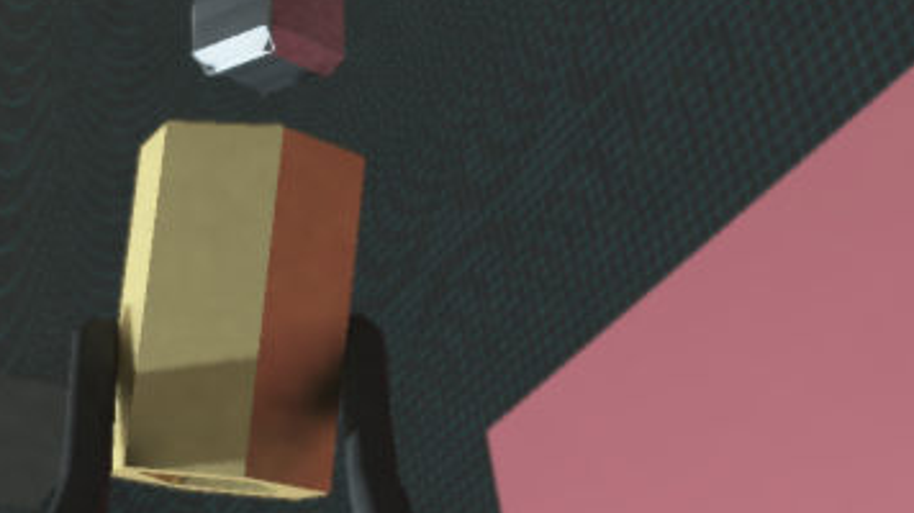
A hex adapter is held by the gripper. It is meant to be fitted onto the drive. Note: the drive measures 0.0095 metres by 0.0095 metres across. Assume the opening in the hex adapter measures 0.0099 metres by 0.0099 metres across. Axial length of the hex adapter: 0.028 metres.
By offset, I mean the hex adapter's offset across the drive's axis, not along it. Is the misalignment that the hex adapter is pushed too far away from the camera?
No

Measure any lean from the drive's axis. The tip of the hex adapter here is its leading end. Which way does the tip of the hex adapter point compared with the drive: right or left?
Right

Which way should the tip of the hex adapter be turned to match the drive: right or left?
Left

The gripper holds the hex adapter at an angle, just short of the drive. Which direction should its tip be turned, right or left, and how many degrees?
Left, 6 degrees

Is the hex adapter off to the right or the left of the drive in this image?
The left

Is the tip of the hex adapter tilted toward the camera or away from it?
toward

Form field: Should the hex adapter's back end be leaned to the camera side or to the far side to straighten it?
The back end should be leaned 6° to the camera side.
